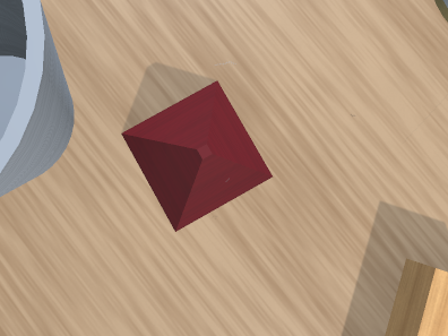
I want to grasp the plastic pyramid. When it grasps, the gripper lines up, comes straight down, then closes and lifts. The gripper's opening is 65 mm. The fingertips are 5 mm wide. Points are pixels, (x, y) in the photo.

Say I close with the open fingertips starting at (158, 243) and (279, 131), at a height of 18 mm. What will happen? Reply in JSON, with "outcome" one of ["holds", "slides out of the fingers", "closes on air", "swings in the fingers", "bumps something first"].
{"outcome": "slides out of the fingers"}
